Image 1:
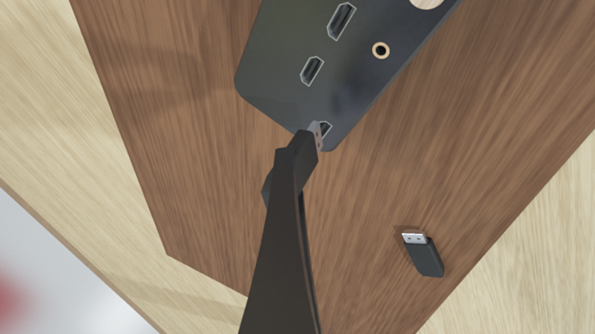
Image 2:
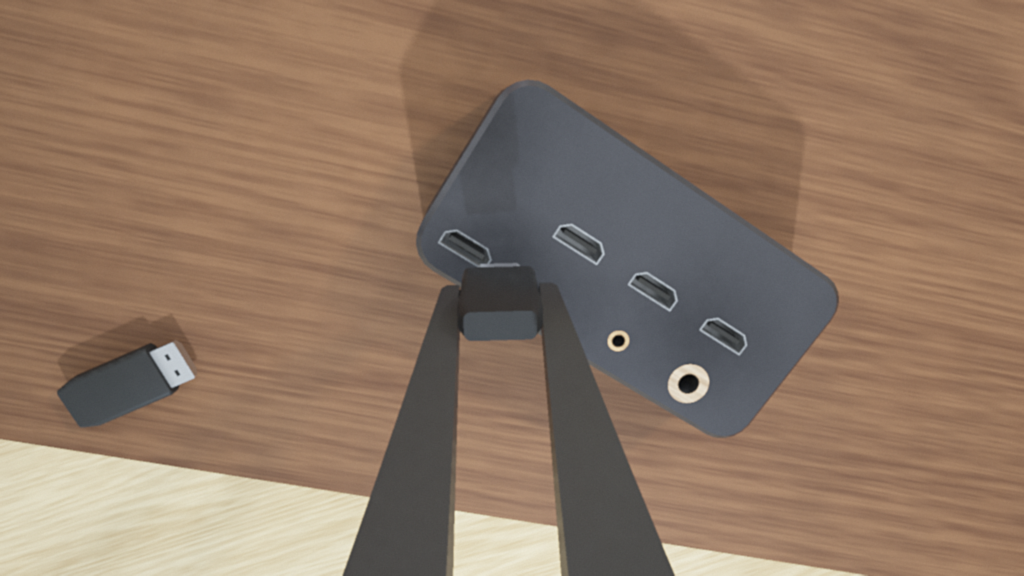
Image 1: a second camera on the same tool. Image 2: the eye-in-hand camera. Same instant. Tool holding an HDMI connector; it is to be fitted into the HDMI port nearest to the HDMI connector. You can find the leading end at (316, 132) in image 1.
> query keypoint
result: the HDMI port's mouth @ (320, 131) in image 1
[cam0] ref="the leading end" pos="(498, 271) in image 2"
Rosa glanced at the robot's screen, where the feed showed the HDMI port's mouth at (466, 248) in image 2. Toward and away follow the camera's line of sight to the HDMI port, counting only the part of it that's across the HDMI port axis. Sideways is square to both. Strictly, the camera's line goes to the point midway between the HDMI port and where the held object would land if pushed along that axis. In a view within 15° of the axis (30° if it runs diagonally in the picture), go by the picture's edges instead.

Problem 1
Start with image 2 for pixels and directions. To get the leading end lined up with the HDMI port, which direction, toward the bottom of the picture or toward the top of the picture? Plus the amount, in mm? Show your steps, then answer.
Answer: Leading end at (498, 271), HDMI port at (466, 248)
Gap along the axis ≈ 11.2 mm
Pushed straight in, it lands at (497, 261)
Its miss has a component of 14.2 px toward the bottom of the picture
Scale that way ≈ 3.4 px/mm
Offset = 14.2 / 3.4 = 4.2 mm
Answer: Up, 4.2 mm

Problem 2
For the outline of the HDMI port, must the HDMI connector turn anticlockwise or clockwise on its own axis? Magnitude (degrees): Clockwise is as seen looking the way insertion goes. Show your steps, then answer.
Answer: Across its leading end, its midline runs from (473, 272) to (524, 270)
Matched to the HDMI port, that would run from (477, 257) to (520, 284)
So it's rolled about 34° anticlockwise
Answer: Clockwise, 34 degrees

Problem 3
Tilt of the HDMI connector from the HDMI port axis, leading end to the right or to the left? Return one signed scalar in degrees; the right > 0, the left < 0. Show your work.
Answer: Leading end at (498, 271)
30 mm back along its center line: (499, 305)
If it were straight, that would be at (503, 303)
The difference has a component of 3.9 px to the left
At about 4.37 px/mm, that's 3.9 / 4.37 = 0.9 mm
Its back end leans asin(0.9 / 30) = 2° that way, so its leading end points to the right
Answer: 2

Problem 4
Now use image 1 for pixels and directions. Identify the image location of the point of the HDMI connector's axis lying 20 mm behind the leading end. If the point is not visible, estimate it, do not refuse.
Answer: (297, 163)

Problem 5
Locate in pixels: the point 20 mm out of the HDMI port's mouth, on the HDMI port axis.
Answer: (302, 158)

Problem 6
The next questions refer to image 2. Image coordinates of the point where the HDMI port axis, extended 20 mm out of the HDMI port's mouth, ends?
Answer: (466, 264)

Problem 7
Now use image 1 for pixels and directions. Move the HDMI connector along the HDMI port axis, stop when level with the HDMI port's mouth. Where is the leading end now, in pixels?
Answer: (326, 118)
